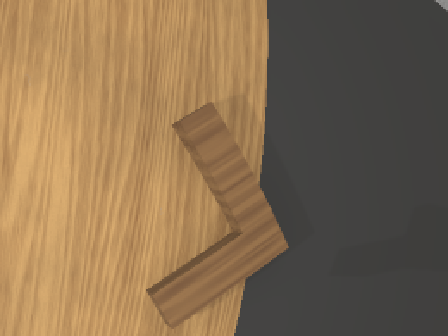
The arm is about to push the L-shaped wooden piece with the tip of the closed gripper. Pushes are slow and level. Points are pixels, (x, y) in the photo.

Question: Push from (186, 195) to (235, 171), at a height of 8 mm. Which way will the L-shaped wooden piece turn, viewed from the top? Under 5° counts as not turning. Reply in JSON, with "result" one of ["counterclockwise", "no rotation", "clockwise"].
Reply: {"result": "clockwise"}
